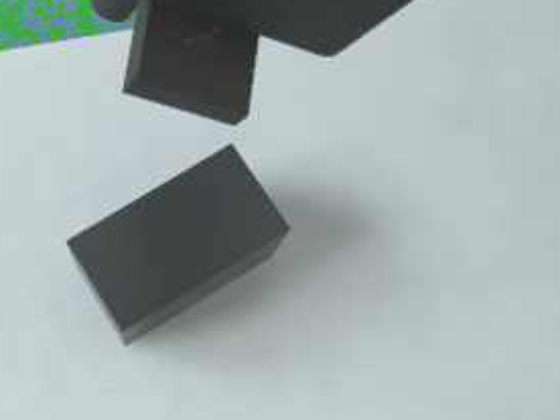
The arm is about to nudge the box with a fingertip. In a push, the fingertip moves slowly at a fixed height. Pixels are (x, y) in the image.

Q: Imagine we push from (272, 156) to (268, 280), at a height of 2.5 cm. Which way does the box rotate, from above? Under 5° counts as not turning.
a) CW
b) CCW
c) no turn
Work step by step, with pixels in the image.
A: In the image, it goes mostly down.
The center of mass is at (175, 249).
The push's line passes right of the center of mass.
Pushing down, right of the center of mass, turns it clockwise.
Answer: a
